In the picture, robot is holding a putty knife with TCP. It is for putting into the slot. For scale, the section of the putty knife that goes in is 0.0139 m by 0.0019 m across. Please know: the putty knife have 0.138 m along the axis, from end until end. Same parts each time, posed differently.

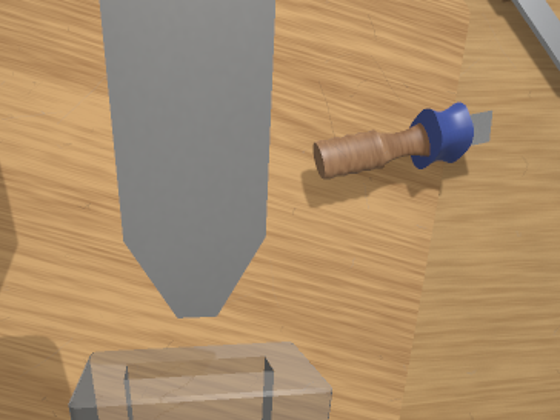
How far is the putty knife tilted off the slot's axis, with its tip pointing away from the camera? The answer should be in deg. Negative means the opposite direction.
0

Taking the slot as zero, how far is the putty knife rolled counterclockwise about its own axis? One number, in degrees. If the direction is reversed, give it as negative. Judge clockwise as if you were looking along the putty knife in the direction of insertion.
0

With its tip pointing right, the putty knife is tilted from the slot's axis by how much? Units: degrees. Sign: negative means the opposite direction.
0

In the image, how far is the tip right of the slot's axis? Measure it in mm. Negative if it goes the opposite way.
0.0

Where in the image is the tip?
(196, 316)

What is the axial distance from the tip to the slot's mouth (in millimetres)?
6.0

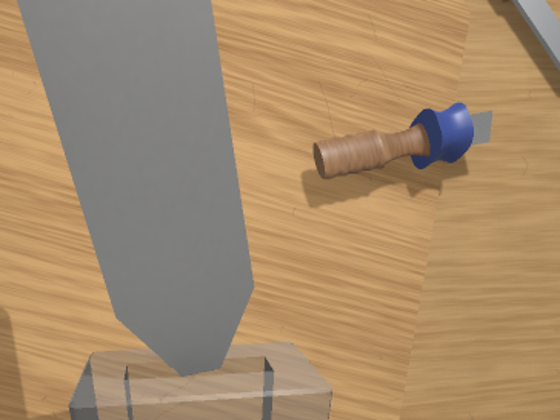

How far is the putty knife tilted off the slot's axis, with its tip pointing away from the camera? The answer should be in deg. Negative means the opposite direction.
1

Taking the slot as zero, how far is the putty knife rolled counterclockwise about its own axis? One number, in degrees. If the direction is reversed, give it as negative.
-1

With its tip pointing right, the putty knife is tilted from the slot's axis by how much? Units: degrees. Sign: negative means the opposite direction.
11

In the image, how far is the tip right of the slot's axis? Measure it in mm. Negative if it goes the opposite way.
0.3

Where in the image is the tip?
(200, 371)

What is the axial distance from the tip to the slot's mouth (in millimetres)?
0.5

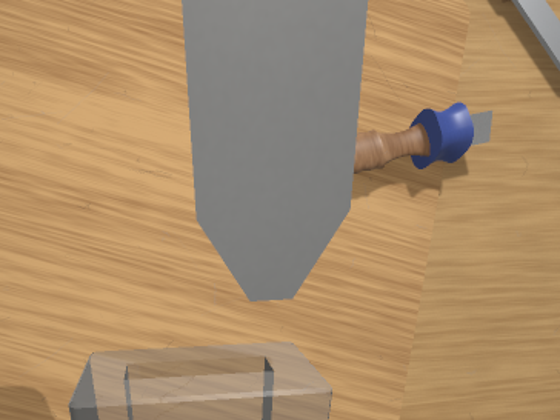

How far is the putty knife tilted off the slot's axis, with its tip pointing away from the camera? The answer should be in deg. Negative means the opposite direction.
1

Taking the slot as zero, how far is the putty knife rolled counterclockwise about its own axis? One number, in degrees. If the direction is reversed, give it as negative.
-6

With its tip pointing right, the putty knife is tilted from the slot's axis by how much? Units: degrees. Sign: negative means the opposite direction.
2

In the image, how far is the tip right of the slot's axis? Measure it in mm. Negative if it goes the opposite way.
7.7

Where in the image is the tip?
(270, 299)

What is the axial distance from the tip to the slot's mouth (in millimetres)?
8.2

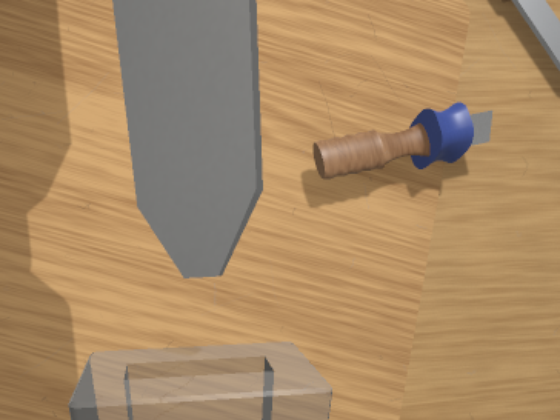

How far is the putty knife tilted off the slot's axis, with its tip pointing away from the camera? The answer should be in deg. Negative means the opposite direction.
-8

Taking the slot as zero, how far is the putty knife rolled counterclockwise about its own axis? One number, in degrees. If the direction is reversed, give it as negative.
-32

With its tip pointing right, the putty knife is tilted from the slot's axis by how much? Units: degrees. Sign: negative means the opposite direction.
3

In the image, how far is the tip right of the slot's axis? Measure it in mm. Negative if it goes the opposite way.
0.7

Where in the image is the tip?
(202, 277)

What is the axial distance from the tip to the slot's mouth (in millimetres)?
9.6

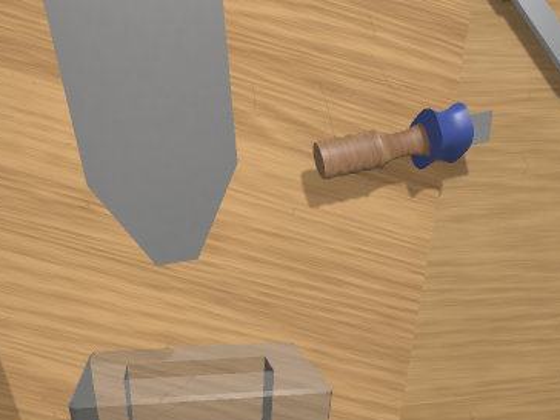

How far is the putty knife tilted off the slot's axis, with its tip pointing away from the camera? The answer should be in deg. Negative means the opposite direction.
0

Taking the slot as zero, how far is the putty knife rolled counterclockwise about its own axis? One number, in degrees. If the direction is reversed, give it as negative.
4

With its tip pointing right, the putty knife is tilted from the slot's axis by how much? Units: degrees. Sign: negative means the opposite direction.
7

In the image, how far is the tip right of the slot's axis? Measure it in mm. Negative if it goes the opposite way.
-1.9

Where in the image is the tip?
(177, 262)

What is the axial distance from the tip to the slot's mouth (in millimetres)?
11.8

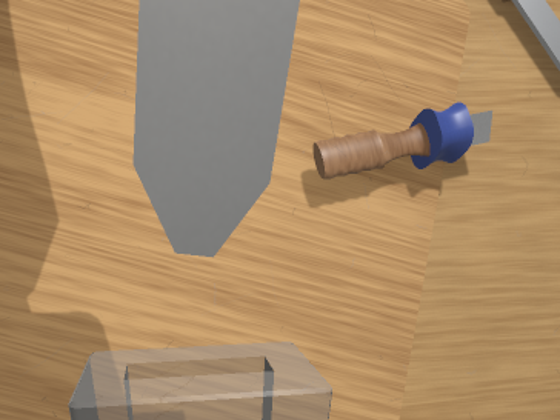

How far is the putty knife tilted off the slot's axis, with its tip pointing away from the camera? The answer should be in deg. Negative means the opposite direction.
-1

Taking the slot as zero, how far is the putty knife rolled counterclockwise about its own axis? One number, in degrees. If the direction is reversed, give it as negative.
0

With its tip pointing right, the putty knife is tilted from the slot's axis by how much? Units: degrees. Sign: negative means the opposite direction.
-8

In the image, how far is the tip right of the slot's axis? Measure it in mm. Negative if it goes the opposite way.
-0.1

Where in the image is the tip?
(194, 254)

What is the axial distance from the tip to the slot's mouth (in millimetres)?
11.9

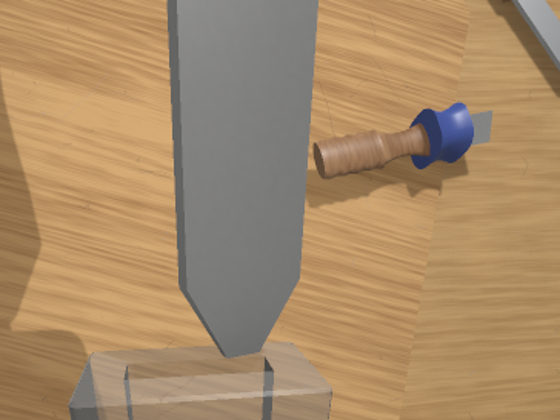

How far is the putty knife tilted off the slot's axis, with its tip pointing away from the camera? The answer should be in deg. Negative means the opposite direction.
-3

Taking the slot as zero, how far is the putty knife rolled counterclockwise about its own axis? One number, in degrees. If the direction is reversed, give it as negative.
22

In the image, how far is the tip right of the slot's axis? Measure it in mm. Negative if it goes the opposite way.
4.9

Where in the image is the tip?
(241, 354)

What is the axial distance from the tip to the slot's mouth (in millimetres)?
1.4
